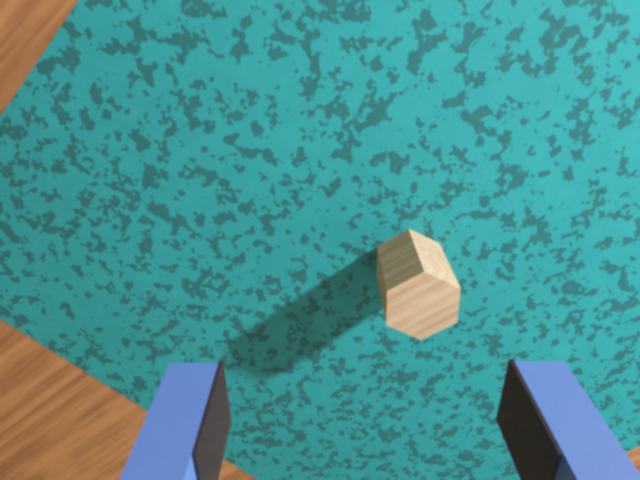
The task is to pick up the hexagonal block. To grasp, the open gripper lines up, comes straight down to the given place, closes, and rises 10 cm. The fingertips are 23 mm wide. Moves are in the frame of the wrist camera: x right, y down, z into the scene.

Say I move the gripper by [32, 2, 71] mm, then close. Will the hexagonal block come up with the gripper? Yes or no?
No

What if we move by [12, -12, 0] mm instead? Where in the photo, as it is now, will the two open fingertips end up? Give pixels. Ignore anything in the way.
[271, 347] and [546, 346]

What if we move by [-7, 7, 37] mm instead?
[228, 375] and [441, 374]

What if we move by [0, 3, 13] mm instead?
[235, 388] and [485, 387]

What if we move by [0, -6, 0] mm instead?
[227, 370] and [501, 369]

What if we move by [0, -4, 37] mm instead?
[248, 347] and [461, 345]

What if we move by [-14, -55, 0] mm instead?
[177, 194] and [451, 191]
